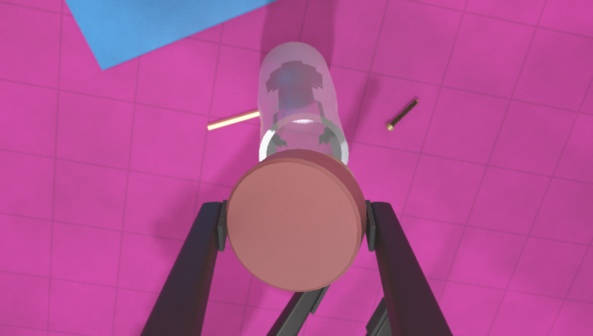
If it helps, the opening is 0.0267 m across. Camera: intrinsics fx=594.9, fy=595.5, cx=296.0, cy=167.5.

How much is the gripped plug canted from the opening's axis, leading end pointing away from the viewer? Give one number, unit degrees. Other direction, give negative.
12
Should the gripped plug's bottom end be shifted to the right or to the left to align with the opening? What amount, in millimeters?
3.1 mm left
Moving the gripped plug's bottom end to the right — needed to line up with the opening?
No
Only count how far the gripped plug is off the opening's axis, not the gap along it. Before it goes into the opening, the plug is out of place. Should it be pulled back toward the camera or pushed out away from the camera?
Pulled back
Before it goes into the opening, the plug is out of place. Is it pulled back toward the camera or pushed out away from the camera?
Pushed out
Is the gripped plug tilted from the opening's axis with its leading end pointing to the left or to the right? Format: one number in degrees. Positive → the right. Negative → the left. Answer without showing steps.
15
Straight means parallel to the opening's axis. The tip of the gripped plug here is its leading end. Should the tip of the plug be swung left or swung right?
It should be swung left.
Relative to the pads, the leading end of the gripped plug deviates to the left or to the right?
Right
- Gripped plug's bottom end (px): [318, 191]
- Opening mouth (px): [303, 155]
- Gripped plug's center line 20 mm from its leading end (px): [303, 211]
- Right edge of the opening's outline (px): [341, 150]
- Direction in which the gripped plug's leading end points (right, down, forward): [0.25, -0.24, 0.94]
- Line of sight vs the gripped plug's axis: 20 deg
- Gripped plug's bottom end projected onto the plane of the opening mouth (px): [313, 158]
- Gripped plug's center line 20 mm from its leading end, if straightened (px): [323, 222]
